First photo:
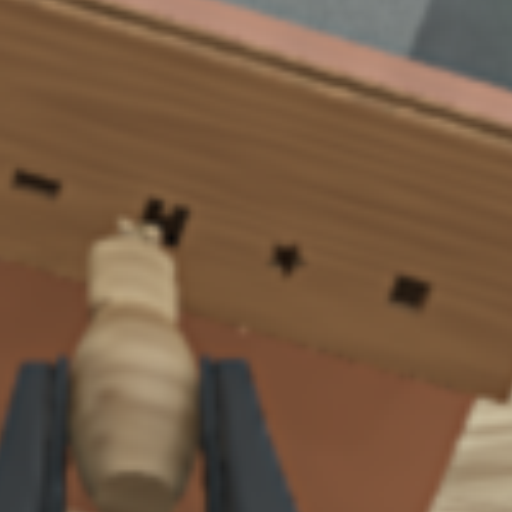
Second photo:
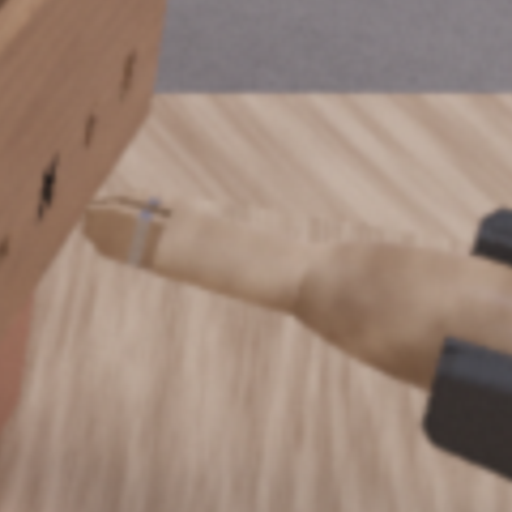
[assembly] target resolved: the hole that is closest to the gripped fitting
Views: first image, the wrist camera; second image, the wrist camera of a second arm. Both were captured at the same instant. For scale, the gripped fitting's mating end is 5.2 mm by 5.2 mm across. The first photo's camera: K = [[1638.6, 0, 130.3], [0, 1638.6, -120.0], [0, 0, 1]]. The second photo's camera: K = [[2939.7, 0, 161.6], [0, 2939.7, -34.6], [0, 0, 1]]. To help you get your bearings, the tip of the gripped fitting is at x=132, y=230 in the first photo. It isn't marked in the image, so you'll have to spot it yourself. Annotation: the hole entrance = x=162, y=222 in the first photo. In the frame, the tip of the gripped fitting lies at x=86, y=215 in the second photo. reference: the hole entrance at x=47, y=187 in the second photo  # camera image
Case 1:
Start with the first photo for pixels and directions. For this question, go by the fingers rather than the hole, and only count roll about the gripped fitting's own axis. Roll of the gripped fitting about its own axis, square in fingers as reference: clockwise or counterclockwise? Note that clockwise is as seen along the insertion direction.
clockwise
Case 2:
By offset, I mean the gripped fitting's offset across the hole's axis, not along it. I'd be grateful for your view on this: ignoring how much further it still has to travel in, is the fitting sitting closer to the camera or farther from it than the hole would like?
closer
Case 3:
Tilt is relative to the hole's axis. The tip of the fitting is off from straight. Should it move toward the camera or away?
away
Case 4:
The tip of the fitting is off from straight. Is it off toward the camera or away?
toward
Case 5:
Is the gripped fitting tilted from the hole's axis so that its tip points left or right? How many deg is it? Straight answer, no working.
2° right
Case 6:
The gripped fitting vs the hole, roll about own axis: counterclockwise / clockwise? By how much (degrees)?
0°
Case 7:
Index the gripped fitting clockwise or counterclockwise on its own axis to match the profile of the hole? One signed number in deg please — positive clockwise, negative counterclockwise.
0
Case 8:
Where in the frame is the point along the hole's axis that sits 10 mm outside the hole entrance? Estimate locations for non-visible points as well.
x=166, y=256
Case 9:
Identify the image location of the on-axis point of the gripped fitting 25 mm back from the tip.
x=133, y=338
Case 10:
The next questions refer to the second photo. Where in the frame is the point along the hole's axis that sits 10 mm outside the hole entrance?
x=146, y=209
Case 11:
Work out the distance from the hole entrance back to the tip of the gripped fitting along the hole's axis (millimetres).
5.1
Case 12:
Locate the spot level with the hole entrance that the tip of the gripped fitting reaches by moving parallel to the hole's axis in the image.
x=36, y=204
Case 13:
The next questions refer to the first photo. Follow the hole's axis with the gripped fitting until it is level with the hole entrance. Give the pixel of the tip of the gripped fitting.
x=130, y=213
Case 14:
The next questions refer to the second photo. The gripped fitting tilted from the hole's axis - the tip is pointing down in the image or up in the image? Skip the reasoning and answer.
up
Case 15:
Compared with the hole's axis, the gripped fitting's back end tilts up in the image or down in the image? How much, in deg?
4° down
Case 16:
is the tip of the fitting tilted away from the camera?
no
